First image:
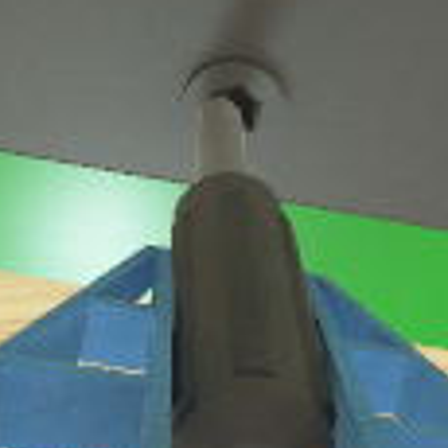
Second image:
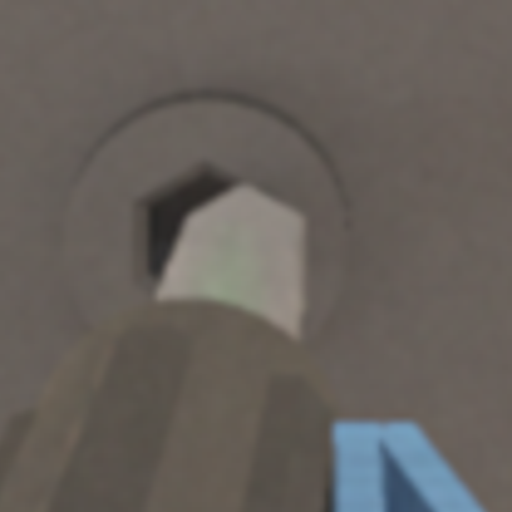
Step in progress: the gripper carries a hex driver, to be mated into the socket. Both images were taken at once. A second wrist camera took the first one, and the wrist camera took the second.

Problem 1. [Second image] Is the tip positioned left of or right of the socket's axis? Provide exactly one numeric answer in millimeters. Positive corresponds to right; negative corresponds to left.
2.6
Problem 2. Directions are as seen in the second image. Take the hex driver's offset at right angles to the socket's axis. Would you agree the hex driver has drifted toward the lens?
Yes
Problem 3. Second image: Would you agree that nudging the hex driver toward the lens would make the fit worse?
Yes
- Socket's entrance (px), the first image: (233, 112)
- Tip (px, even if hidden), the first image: (217, 116)
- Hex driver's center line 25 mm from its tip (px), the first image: (224, 180)
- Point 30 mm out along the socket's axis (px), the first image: (234, 187)
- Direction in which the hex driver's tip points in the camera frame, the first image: [0.00, -0.33, 0.95]
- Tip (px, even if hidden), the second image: (246, 246)
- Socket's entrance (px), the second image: (206, 242)
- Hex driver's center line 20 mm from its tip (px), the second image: (220, 341)
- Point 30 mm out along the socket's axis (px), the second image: (182, 393)
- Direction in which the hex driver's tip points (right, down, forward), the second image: [0.03, -0.03, 1.00]
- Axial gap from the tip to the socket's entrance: 2.5 mm
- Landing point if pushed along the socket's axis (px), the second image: (247, 236)
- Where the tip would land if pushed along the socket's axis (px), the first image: (217, 111)
